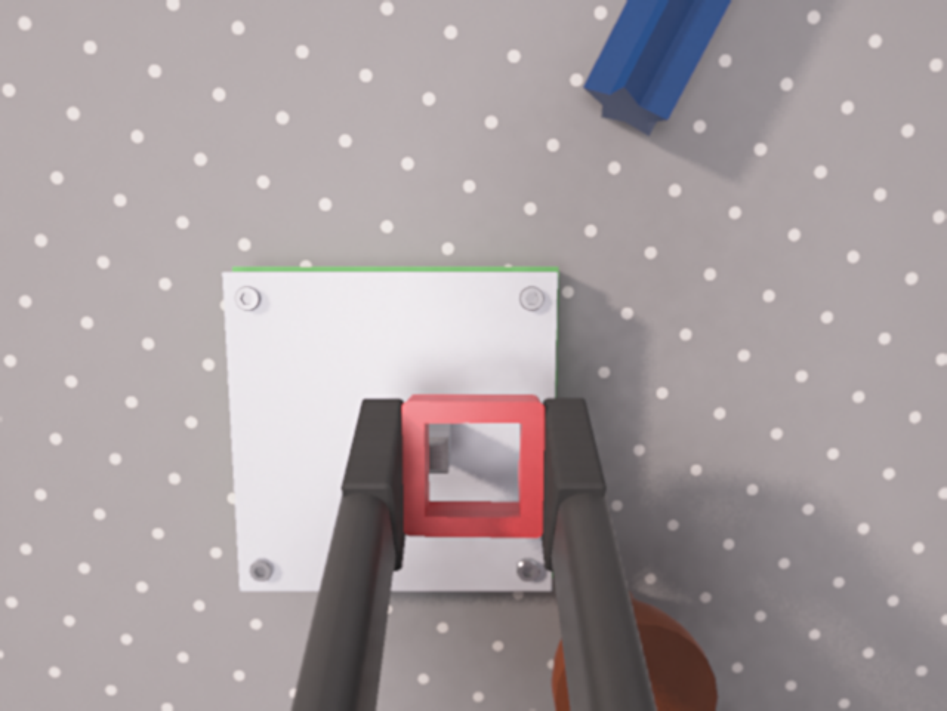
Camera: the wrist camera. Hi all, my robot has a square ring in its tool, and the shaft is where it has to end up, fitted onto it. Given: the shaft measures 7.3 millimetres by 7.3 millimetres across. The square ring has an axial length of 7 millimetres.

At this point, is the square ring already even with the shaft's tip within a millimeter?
No

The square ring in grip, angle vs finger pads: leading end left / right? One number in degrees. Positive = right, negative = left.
1

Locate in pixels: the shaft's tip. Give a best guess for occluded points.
[428, 457]

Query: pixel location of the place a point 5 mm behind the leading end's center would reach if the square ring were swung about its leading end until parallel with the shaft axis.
[474, 466]

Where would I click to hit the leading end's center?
[474, 457]

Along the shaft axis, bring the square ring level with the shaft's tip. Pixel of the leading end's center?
[474, 447]

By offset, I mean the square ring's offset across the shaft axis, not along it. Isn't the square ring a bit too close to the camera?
Yes

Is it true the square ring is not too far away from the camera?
Yes

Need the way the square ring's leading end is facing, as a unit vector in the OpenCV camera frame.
[0.03, -0.11, 0.99]

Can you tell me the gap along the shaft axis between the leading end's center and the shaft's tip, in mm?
6.4 mm

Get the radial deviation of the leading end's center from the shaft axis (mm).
8.8 mm

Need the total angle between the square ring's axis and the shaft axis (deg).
2 deg
